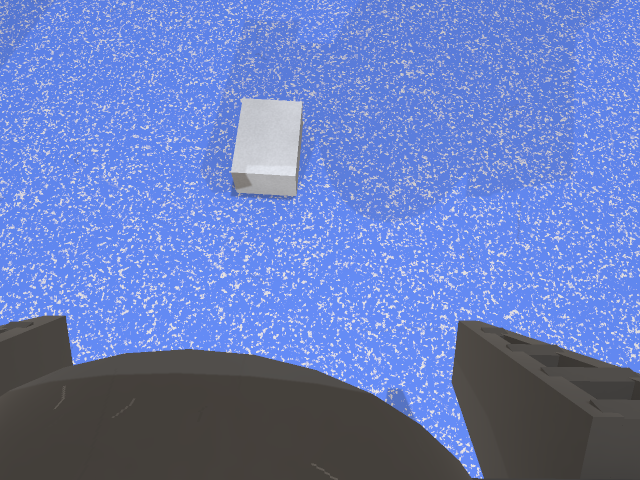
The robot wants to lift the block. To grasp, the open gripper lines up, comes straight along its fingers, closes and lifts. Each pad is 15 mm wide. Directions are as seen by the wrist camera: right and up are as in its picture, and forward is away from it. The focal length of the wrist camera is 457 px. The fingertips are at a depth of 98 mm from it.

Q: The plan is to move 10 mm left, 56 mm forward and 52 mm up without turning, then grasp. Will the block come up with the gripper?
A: No.

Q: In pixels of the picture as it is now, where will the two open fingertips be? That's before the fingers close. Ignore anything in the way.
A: [132, 152] and [376, 156]
